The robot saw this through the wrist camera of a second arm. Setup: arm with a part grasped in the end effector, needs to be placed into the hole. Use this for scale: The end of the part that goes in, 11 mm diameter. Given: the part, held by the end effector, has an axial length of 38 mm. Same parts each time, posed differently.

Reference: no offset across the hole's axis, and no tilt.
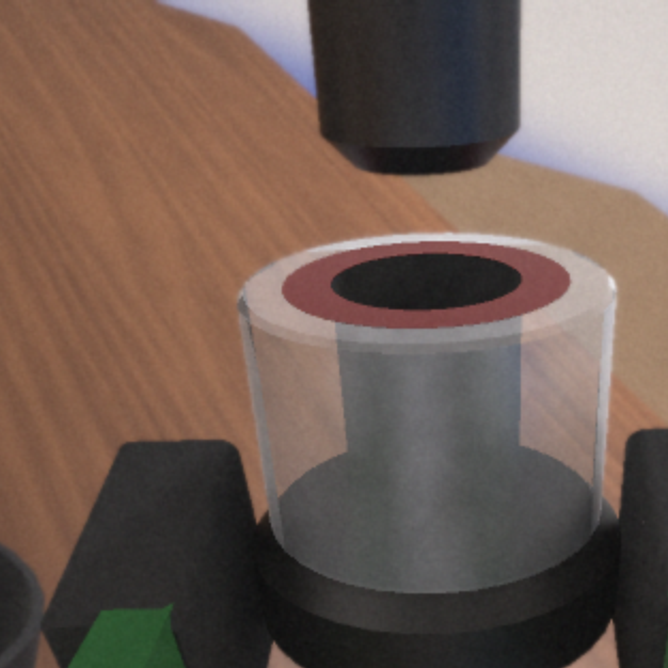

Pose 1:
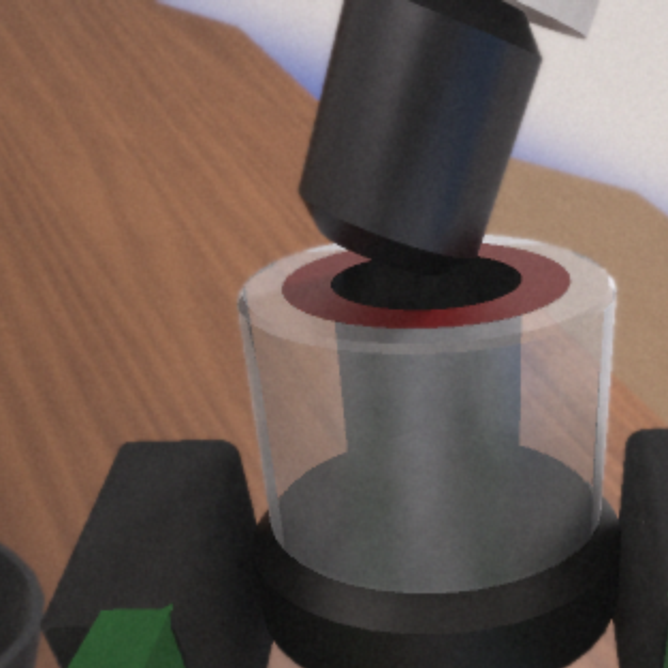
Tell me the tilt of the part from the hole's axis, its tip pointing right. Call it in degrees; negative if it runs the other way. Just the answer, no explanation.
-21
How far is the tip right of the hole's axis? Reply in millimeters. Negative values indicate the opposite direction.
-2.6
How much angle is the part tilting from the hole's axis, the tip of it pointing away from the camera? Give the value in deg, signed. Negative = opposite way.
-5
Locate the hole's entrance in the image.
[426, 280]

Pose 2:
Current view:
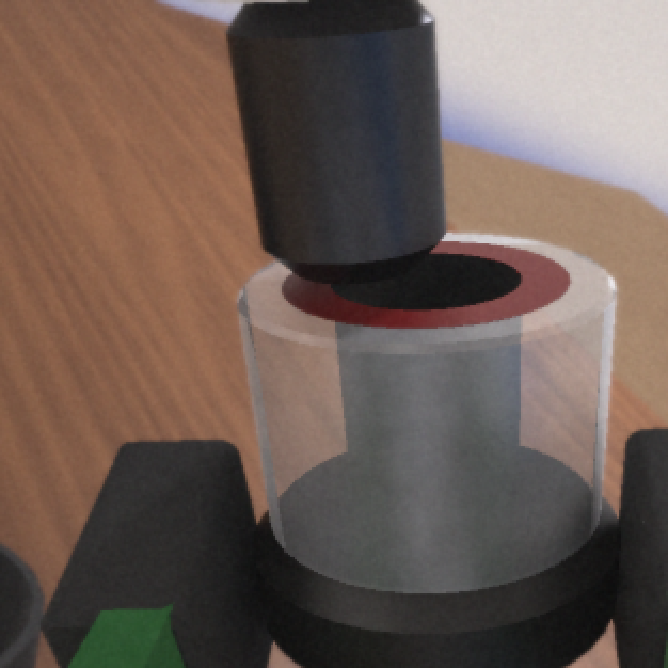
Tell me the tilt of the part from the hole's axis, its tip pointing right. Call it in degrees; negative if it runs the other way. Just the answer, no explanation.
2
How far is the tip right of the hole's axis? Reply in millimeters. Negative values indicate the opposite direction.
-4.1
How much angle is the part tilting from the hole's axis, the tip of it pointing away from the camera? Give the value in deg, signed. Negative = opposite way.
1
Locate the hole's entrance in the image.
[426, 280]

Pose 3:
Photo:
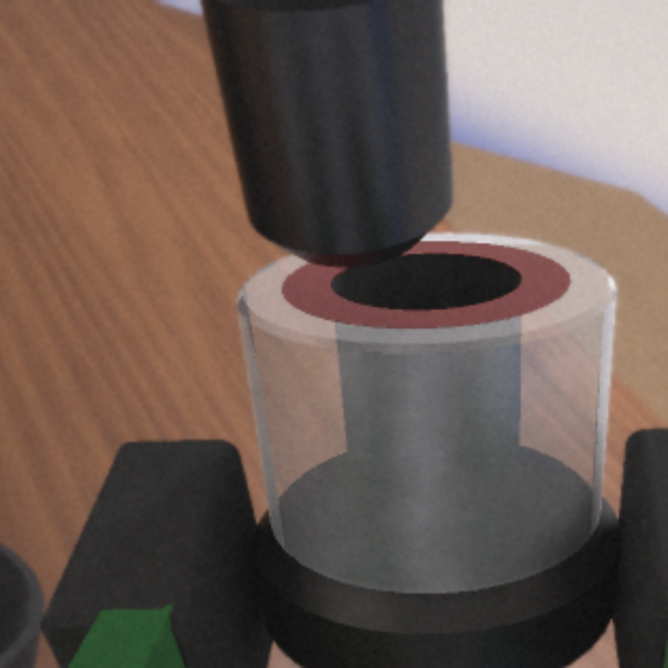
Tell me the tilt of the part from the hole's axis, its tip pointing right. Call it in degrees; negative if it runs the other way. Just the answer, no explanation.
2
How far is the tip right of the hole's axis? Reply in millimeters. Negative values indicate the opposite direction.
-3.9
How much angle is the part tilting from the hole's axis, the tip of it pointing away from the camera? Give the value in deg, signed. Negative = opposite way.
14
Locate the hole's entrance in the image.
[426, 280]

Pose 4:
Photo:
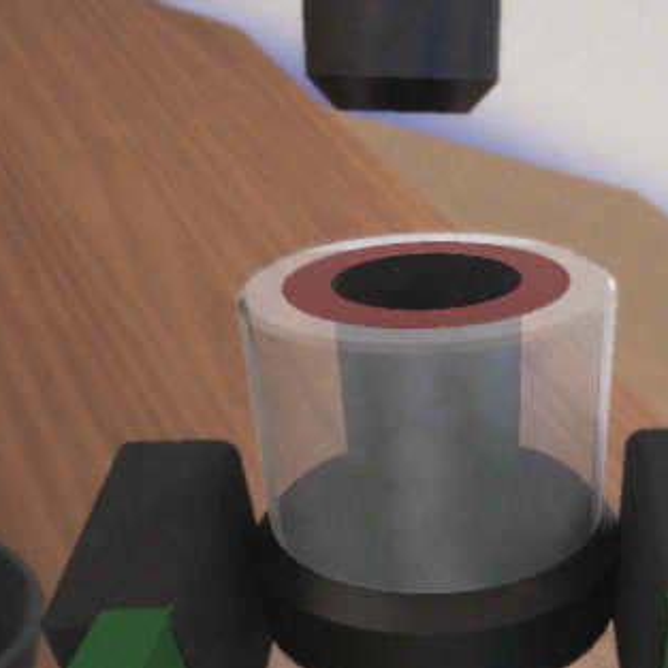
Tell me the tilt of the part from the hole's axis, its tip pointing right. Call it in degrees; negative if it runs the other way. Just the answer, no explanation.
-3
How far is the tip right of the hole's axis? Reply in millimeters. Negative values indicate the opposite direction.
-0.9
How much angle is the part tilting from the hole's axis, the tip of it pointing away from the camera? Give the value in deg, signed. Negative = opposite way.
-7
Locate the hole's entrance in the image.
[426, 280]

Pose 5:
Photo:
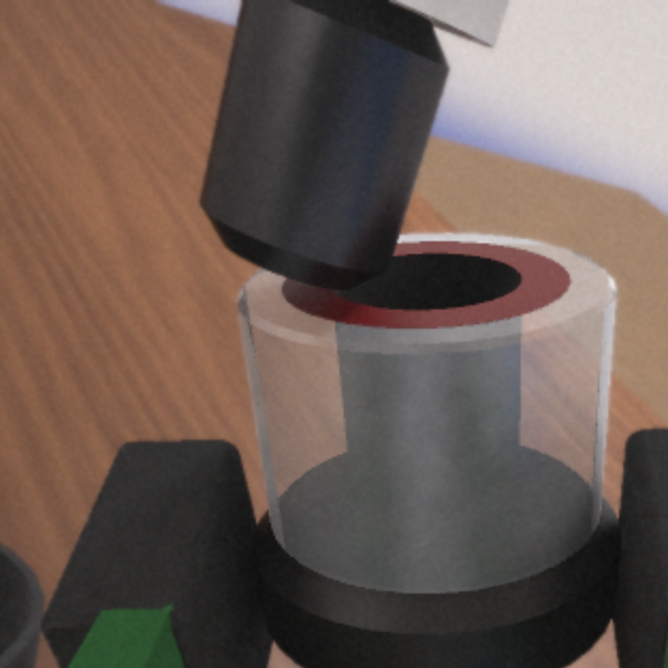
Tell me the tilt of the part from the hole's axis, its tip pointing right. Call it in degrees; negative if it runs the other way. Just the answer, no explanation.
-22
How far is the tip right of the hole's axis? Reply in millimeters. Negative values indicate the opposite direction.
-7.9
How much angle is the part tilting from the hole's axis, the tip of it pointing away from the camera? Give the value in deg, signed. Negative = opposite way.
-4
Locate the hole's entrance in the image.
[426, 280]

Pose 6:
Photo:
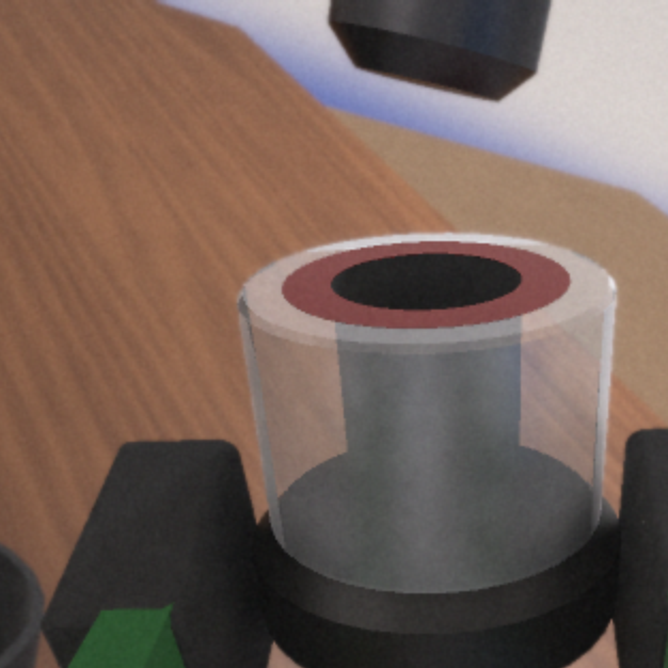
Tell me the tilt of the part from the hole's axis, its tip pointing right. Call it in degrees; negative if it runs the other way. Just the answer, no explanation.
-13
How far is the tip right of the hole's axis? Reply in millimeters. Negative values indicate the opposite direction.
0.5
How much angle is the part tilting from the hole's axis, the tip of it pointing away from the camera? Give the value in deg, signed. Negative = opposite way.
-9
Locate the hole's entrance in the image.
[426, 280]
